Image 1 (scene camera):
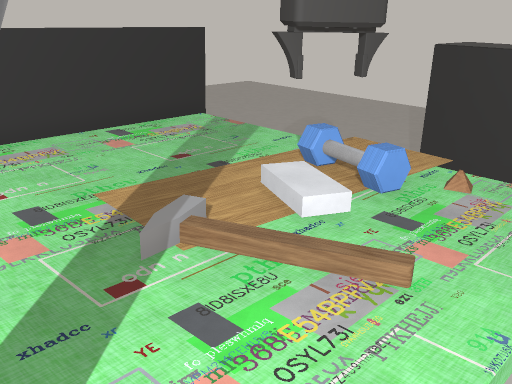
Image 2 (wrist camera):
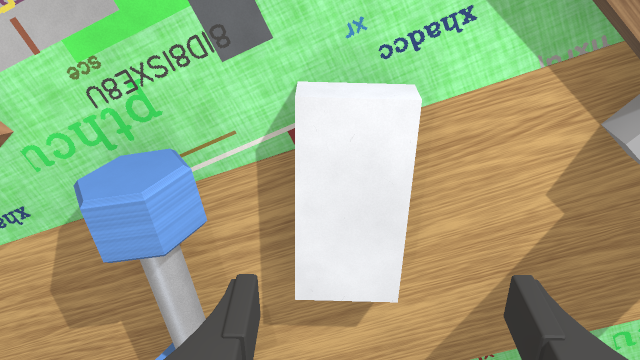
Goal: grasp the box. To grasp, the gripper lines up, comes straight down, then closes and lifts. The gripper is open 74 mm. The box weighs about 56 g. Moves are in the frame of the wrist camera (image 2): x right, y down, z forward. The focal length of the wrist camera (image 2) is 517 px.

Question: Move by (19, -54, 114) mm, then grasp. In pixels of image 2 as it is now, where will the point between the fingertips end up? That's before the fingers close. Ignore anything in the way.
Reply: (392, 142)

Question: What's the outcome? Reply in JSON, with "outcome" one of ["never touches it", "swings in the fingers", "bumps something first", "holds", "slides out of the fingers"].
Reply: {"outcome": "never touches it"}

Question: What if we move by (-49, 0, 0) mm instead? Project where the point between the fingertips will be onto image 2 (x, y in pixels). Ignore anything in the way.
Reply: (220, 296)

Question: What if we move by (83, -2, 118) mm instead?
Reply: (512, 241)

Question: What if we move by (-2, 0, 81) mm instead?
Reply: (356, 255)

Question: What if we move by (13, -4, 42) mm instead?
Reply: (404, 261)

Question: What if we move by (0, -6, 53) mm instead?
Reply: (366, 251)

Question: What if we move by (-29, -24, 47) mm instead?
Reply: (293, 206)

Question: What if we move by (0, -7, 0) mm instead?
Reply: (381, 272)

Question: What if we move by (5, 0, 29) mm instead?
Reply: (385, 277)
